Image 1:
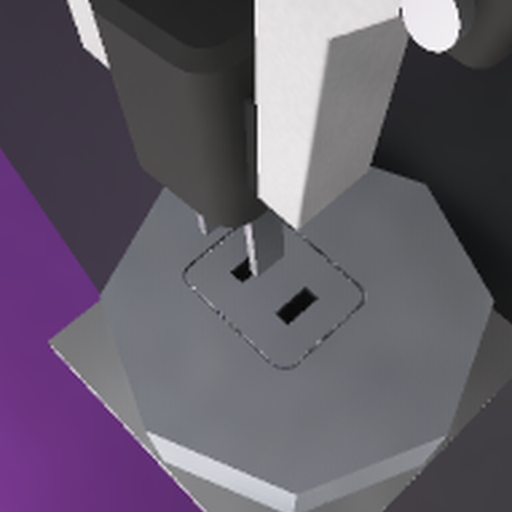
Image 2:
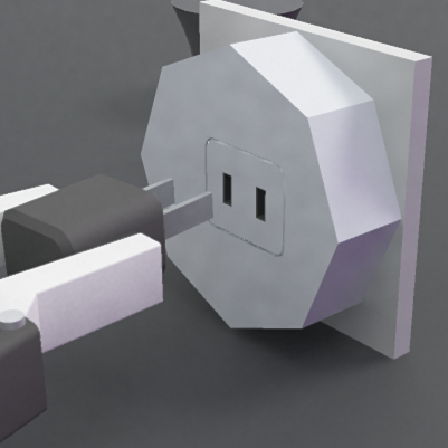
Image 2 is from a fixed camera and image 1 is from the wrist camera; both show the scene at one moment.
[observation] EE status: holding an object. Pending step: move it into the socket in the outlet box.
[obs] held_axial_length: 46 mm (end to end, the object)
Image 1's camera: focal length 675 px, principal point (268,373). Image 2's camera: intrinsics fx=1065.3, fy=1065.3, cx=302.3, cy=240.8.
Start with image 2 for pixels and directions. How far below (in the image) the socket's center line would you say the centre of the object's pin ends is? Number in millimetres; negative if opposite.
-4
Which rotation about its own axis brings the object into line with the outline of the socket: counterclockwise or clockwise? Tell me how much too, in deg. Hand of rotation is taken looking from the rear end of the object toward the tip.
0 degrees
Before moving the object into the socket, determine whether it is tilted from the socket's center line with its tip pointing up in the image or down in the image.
Up
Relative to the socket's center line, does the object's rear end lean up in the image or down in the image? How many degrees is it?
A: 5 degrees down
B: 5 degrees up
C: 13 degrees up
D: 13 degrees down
A
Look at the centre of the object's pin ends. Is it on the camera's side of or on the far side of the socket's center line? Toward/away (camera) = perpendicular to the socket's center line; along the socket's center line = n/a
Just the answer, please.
Camera's side
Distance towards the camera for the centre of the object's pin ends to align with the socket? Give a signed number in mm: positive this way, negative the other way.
-4
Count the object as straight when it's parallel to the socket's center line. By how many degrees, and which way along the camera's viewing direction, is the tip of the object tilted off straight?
5° away from the camera
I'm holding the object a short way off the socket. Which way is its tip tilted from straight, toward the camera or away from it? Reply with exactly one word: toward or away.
away
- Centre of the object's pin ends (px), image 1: (242,244)
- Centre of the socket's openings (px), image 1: (273,285)
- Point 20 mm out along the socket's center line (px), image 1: (274,226)
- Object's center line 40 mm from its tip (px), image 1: (209,28)
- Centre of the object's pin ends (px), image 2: (192,197)
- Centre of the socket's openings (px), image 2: (243,196)
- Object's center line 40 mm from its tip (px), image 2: (56,256)
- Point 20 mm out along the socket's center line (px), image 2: (179,217)
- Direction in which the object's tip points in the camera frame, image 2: [0.64, -0.34, 0.69]
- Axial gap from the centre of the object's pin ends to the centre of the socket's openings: 18 mm
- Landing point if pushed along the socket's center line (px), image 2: (249,179)
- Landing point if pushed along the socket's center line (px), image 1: (246,294)
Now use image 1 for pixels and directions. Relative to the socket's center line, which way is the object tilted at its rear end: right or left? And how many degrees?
Left, 3 degrees
